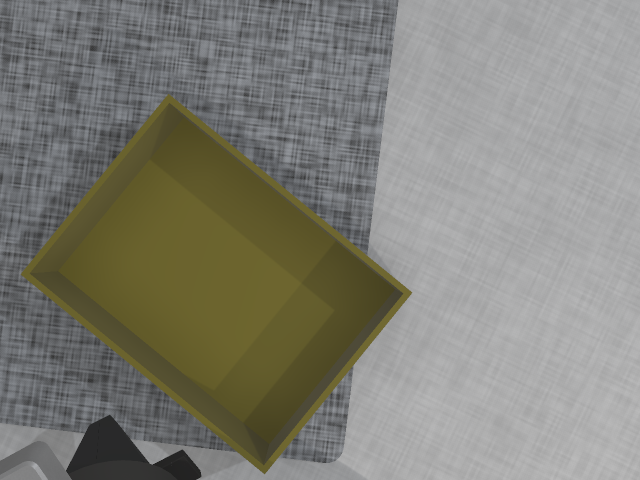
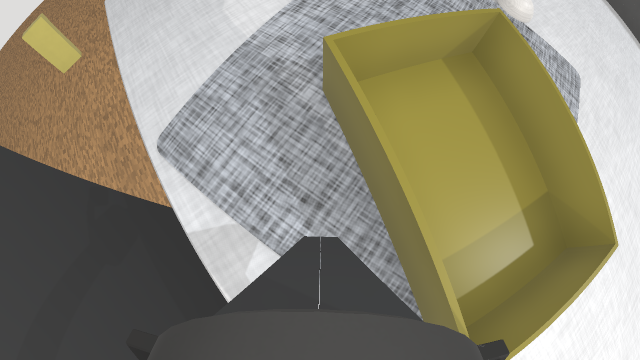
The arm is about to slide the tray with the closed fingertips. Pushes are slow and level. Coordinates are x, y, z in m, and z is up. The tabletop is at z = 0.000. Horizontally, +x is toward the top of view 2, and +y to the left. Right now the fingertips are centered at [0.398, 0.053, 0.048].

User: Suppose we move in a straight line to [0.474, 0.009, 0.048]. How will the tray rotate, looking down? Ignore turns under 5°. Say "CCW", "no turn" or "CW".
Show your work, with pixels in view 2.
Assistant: The push goes from [320, 244] to [403, 92].
In view 2, it goes mostly up.
The center of mass is at [483, 169]. Projected to the push's height, it's at [509, 155].
The push's line passes left of the center of mass.
Pushing up, left of the center of mass, turns it clockwise.
Answer: CW
